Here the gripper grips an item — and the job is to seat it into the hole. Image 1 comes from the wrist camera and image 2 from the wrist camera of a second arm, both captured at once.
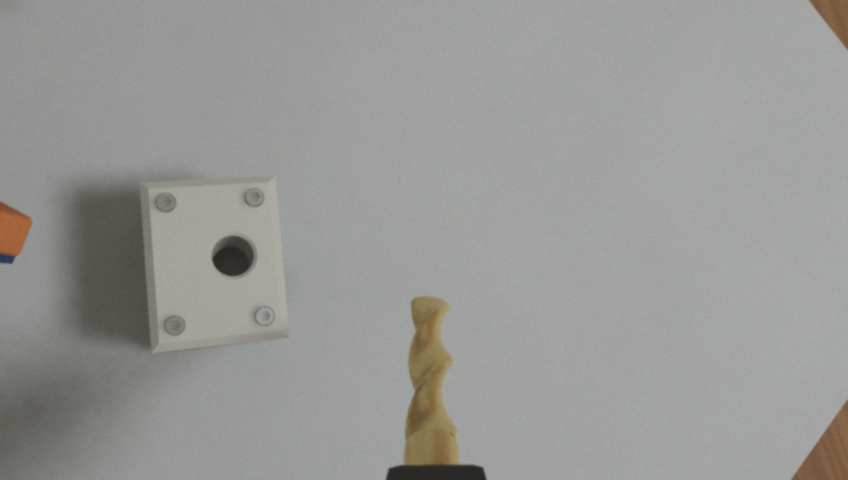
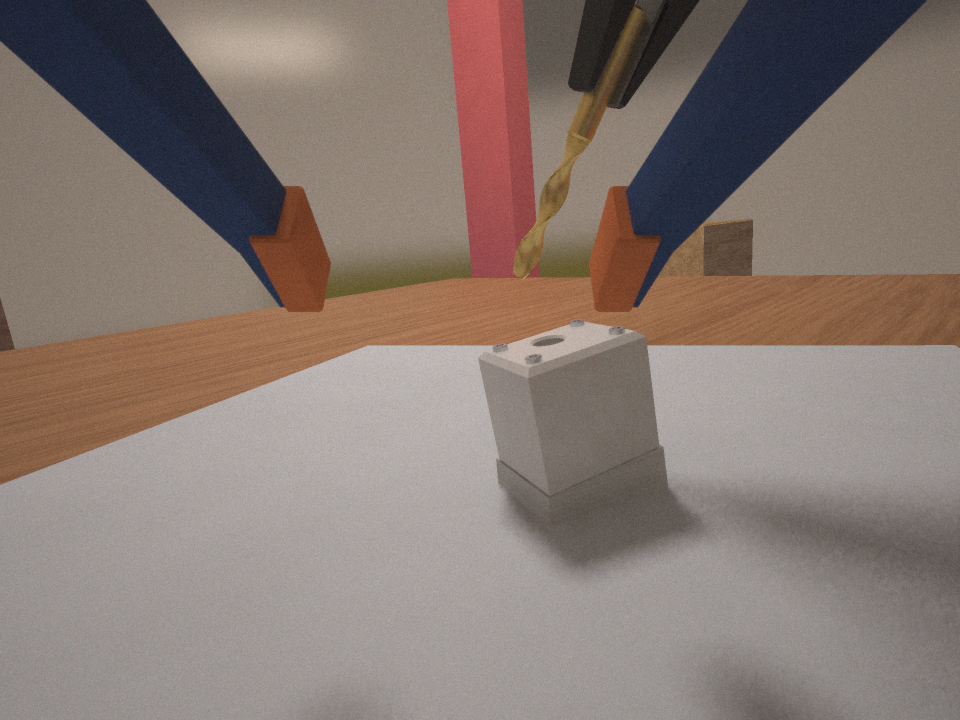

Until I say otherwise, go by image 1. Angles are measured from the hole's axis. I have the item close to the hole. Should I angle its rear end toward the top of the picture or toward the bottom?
Top

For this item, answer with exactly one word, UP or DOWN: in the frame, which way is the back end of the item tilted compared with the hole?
DOWN

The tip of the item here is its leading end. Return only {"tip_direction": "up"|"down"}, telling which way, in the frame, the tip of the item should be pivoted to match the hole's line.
{"tip_direction": "down"}

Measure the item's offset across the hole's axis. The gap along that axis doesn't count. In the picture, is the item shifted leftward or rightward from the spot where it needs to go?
It's shifted rightward.

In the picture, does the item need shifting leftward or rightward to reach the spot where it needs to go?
It needs shifting leftward.

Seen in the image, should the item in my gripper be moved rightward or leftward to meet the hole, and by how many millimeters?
Leftward, 43.5 mm

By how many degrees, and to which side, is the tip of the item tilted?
14° to the right

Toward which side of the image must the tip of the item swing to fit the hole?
Left

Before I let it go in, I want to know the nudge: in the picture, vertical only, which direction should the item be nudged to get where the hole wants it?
Up
